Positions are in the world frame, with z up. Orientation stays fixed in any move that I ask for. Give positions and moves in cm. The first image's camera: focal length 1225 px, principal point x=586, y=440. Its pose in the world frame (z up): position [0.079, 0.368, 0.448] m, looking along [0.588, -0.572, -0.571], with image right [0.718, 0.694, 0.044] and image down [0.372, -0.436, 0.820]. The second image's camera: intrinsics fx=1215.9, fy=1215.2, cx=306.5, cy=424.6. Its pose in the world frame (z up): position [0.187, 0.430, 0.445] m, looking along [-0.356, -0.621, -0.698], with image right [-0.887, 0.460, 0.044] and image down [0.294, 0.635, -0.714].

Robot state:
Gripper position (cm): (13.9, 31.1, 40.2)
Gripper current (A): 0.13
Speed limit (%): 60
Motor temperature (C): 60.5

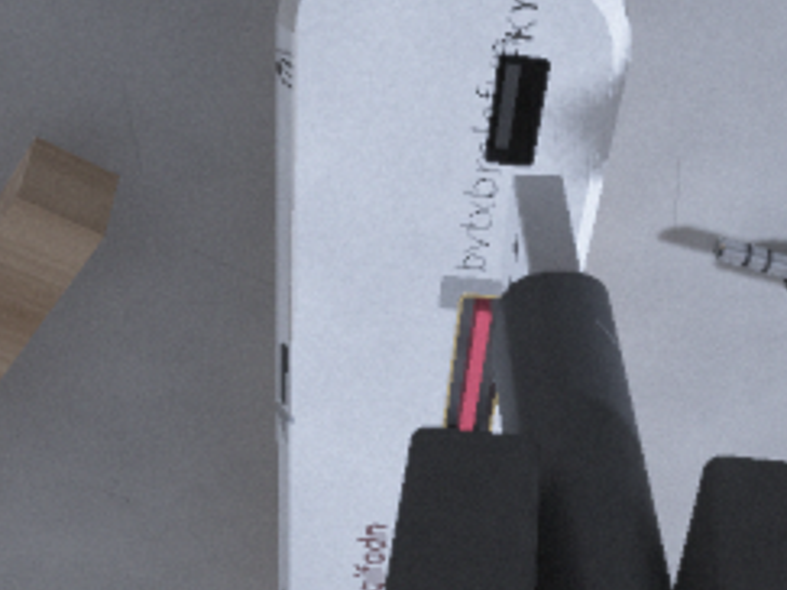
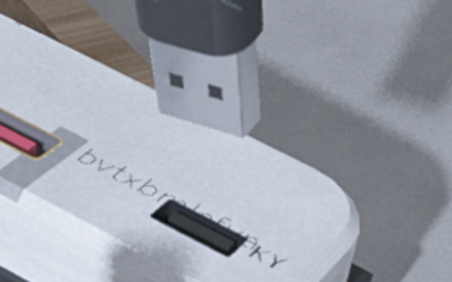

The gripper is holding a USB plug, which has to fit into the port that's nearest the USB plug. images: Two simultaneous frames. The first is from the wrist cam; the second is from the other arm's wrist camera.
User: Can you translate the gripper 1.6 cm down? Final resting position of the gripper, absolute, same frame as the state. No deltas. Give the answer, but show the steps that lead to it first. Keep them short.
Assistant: Now at (13.9, 31.1, 40.2)
Move by (0.0, 0.0, -1.6)
x: 13.9 + 0.0 = 13.9
y: 31.1 + 0.0 = 31.1
z: 40.2 - 1.6 = 38.6
Answer: (13.9, 31.1, 38.6)
